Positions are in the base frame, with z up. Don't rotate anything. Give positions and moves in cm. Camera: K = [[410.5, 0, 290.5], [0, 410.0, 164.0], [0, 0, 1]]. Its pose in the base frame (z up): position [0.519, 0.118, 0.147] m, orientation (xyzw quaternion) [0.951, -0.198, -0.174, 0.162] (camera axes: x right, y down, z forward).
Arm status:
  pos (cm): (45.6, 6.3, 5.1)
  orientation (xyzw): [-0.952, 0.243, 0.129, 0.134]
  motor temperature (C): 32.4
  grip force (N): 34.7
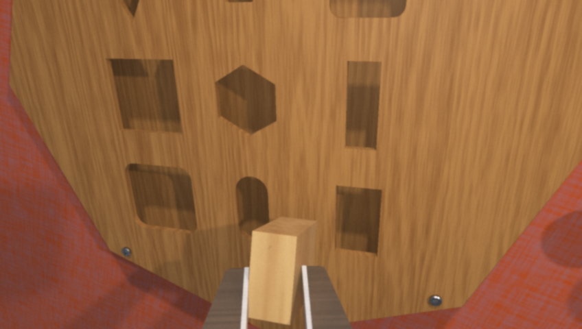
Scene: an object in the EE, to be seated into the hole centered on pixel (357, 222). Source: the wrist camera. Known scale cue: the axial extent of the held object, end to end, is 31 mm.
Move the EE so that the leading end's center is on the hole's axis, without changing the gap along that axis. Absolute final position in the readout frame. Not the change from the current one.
(47.7, 6.2, 5.1)
